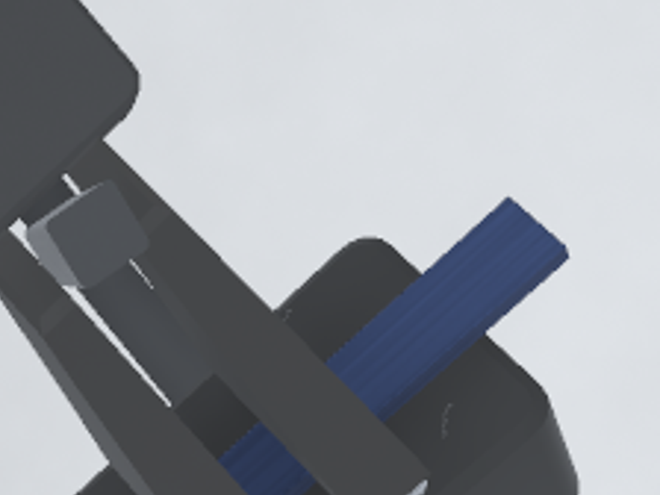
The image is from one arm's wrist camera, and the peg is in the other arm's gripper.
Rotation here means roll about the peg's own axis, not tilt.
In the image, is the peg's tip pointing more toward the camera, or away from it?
toward

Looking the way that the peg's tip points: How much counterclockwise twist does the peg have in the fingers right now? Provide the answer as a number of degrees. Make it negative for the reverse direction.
10

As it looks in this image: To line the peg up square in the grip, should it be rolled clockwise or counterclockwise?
counterclockwise

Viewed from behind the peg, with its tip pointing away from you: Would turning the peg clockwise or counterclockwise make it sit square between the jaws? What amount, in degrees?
clockwise, 10°

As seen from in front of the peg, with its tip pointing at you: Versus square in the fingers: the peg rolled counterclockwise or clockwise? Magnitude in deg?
clockwise, 10°
